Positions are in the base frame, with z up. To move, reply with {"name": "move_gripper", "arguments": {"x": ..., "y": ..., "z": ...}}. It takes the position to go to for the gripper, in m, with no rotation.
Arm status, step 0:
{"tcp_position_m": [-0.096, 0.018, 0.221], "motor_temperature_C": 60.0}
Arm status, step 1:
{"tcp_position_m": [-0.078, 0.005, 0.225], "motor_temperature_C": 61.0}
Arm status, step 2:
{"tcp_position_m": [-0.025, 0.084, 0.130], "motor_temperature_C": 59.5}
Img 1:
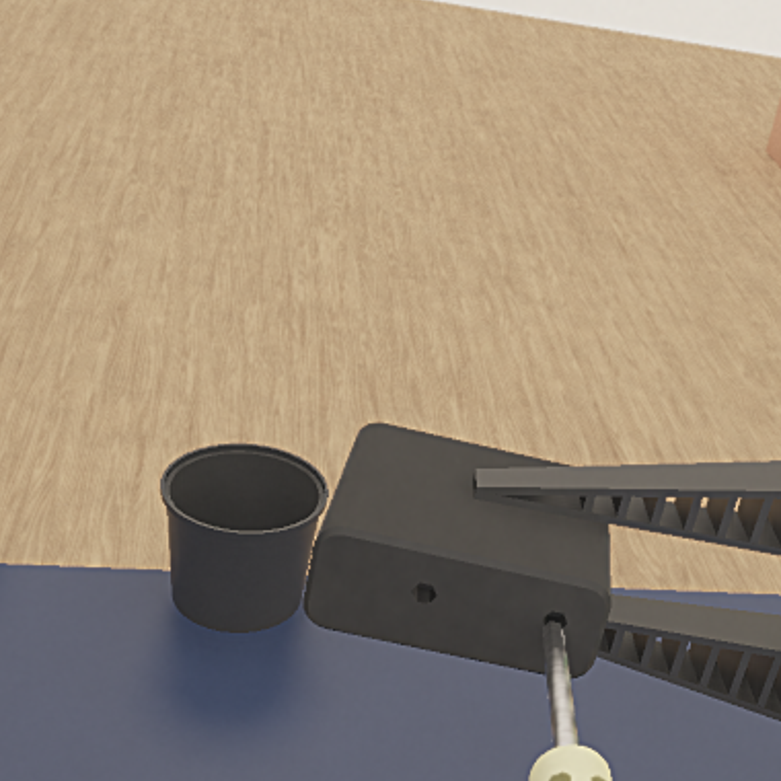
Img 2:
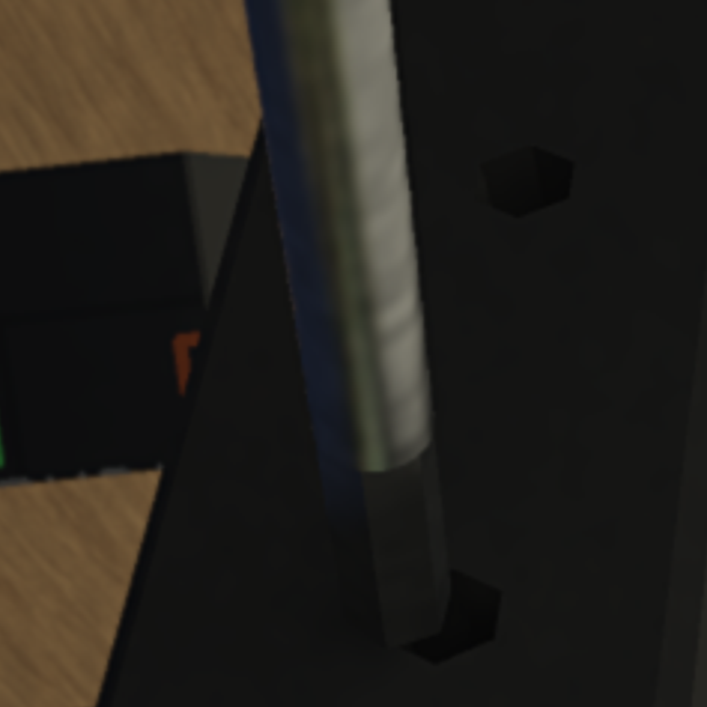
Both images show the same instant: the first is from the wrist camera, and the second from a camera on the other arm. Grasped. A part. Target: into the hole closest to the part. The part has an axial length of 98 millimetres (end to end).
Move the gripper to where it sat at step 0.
{"name": "move_gripper", "arguments": {"x": -0.096, "y": 0.018, "z": 0.221}}
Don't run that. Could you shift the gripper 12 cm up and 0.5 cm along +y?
{"name": "move_gripper", "arguments": {"x": -0.025, "y": 0.089, "z": 0.250}}
